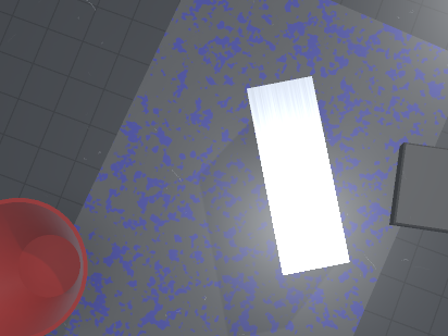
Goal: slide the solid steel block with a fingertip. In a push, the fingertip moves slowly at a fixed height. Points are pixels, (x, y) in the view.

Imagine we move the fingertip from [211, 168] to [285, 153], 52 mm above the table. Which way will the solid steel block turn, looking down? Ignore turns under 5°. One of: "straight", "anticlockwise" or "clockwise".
clockwise
